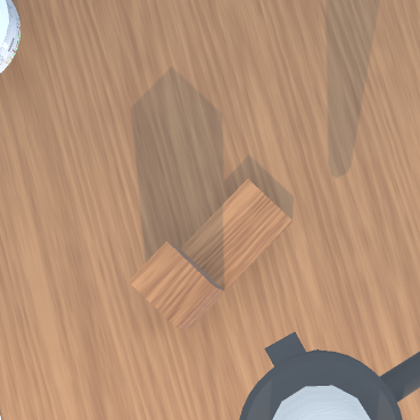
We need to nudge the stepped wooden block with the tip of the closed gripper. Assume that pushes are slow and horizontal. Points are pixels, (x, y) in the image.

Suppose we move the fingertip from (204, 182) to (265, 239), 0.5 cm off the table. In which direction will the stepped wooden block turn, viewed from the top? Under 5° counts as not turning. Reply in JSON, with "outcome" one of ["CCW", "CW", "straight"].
{"outcome": "CW"}
